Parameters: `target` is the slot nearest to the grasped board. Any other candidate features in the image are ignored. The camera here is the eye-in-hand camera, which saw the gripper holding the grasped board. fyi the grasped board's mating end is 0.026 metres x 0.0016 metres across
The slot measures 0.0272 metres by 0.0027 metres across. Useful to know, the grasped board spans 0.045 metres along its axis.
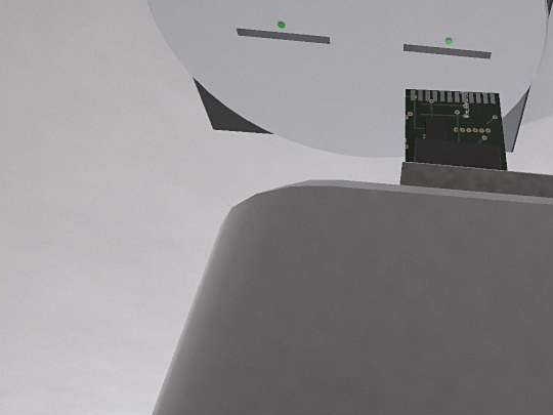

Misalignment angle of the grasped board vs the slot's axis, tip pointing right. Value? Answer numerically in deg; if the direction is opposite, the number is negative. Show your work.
Tip at (452, 92)
10 mm back along its center line: (454, 121)
If it were straight, that would be at (451, 118)
The difference has a component of 2.9 px right
At about 3.75 px/mm, that's 2.9 / 3.75 = 0.8 mm
Its rear end leans asin(0.8 / 10) = 5° that way, so its tip points left
Answer: -5

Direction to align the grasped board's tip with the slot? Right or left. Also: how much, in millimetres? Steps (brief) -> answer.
Tip at (452, 92), slot at (447, 51)
Gap along the axis ≈ 22.0 mm
Pushed straight in, it lands at (454, 42)
Its miss has a component of 6.8 px right
Scale that way ≈ 3.26 px/mm
Offset = 6.8 / 3.26 = 2.1 mm
Answer: left, 2.1 mm

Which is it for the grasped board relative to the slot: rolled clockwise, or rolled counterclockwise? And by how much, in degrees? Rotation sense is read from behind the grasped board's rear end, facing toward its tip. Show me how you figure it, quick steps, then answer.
Across its tip, its midline runs from (405, 90) to (498, 94)
Matched to the slot, that would run from (405, 91) to (498, 93)
So it's rolled about 2° clockwise
Answer: clockwise, 2 degrees

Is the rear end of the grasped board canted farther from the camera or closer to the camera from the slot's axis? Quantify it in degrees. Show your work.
If it were straight, the grasped board would be seen about 44° from end-on
It's seen about 52° from end-on
Its rear end leans 52 - 44 = 8° farther from the camera, so its tip points closer to the camera
Answer: farther, 8 degrees

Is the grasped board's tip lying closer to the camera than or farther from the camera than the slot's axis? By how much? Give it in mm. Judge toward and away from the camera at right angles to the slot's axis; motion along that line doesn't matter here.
closer, 3.9 mm

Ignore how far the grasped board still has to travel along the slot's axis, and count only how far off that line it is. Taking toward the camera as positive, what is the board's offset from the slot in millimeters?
3.9 mm

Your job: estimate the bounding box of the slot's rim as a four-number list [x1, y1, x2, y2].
[403, 44, 491, 59]

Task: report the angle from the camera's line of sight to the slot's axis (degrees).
40 degrees
